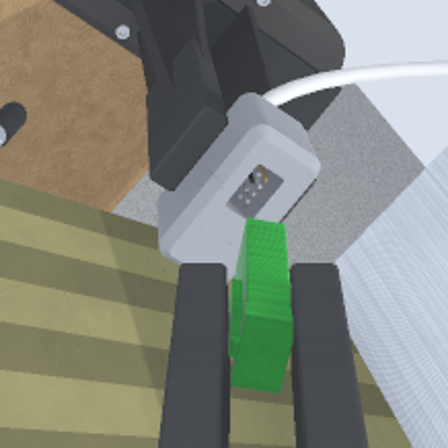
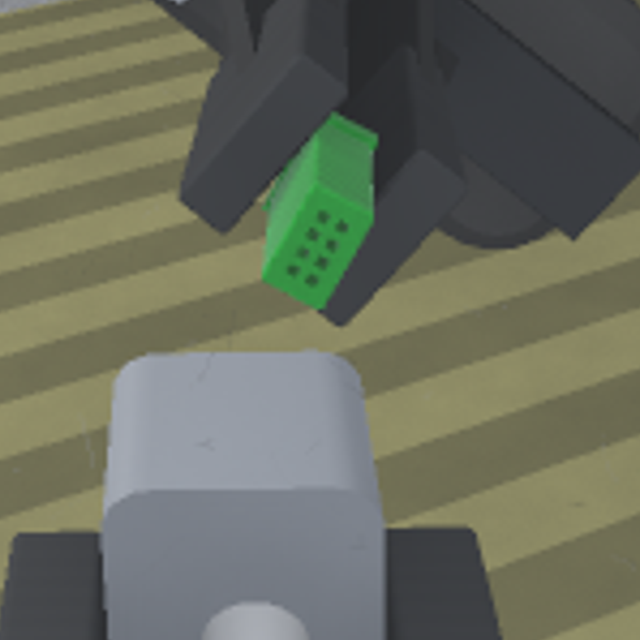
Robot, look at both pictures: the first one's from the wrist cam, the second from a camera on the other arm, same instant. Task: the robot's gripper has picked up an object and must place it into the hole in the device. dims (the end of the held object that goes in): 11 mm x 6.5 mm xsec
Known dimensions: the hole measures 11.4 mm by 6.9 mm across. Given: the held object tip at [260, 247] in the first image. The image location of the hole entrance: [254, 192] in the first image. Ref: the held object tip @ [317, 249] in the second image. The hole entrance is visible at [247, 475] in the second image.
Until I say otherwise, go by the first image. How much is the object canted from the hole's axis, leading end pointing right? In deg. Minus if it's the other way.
9.7

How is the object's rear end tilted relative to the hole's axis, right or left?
Left

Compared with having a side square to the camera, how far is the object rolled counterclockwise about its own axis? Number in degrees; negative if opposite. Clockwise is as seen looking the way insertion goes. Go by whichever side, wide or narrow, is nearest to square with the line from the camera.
-11.8

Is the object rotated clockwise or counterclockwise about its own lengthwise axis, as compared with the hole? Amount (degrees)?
Counterclockwise, 28.6 deg

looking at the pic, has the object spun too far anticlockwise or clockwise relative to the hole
anticlockwise

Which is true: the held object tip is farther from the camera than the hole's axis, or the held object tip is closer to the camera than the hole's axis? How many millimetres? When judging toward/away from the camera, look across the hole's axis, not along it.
Closer, 8.0 mm

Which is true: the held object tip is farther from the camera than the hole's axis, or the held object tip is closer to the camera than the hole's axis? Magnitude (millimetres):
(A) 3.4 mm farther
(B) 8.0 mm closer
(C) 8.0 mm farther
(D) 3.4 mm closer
B

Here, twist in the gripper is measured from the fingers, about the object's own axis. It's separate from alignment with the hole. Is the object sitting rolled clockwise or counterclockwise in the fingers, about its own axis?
Clockwise

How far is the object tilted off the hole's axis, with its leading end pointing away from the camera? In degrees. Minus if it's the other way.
-1.2

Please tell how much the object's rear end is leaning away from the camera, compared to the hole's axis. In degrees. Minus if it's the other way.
1.2
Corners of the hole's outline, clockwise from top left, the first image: [258, 162], [285, 180], [250, 222], [224, 205]
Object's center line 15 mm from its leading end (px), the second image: [319, 187]
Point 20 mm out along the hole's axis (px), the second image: [240, 318]
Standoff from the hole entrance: 25.4 mm
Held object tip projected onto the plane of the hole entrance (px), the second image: [343, 435]
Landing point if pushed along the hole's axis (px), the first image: [237, 161]

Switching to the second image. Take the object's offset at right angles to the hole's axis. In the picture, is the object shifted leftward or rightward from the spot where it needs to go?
It's shifted rightward.

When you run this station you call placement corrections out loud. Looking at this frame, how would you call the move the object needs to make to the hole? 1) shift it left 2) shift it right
1
